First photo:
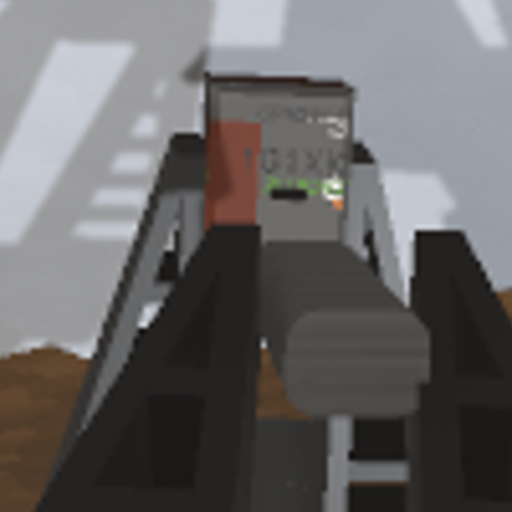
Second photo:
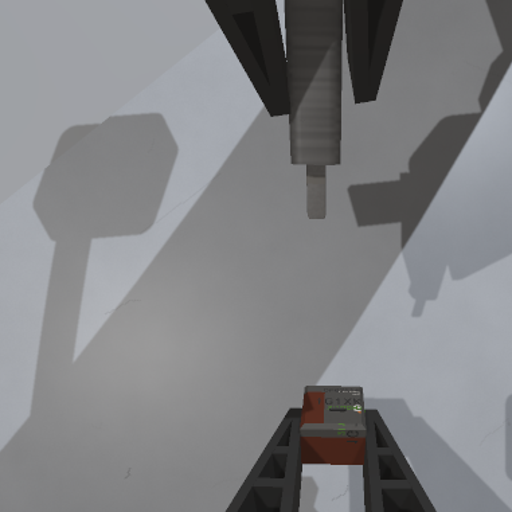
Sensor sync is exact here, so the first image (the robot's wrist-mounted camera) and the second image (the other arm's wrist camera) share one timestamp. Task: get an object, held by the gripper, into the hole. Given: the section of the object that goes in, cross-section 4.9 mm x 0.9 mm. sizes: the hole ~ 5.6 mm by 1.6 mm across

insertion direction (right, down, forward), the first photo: [-0.12, -0.16, 0.98]
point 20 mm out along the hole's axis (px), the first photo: [303, 215]
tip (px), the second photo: [316, 219]
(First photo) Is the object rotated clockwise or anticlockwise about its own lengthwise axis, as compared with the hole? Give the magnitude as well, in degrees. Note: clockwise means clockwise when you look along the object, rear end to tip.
Unclear from this view: probably between 28 degrees clockwise and 10 degrees anticlockwise. I'd look again from closer, or from another side.
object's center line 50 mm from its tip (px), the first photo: [352, 355]
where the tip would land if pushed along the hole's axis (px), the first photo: [245, 183]
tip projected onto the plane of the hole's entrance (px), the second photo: [318, 407]
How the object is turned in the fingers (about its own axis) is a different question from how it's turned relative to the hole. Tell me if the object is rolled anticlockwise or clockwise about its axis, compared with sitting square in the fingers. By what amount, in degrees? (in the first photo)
Unclear from this view: probably between 15 degrees clockwise and 23 degrees anticlockwise. A closer look or another angle would help.
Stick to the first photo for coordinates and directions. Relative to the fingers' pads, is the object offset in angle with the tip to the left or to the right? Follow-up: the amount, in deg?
left, 8 degrees
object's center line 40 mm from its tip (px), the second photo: [313, 24]
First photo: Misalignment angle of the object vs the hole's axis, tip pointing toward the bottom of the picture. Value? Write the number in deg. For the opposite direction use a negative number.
2
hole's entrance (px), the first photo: [288, 194]
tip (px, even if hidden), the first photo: [290, 263]
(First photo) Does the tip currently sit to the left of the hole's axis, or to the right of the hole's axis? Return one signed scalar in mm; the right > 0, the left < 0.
-7
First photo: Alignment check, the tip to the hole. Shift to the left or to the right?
right
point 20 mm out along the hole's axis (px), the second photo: [338, 360]
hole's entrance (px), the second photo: [337, 409]
